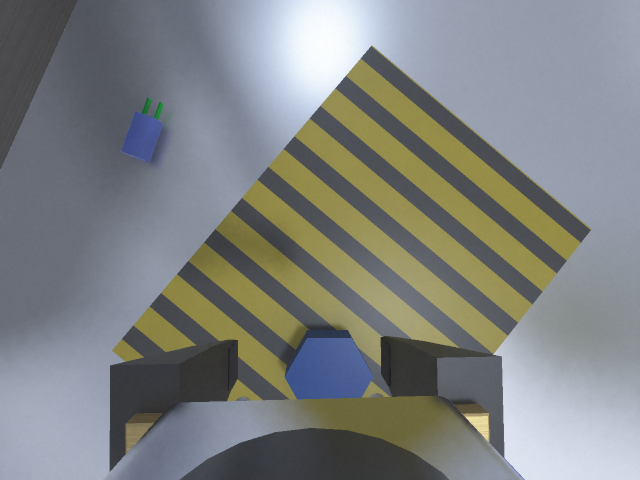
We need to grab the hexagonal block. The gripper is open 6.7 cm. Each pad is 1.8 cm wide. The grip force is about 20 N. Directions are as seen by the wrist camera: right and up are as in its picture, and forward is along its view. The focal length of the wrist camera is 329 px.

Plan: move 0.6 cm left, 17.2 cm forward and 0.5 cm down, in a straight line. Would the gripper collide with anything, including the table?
No

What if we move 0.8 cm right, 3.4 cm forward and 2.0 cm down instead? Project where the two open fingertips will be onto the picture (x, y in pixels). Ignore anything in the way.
[266, 372] and [383, 369]

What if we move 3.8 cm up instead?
[238, 278] and [380, 276]

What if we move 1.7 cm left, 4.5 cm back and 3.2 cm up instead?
[152, 311] and [354, 307]

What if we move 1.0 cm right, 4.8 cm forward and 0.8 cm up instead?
[273, 316] and [382, 314]
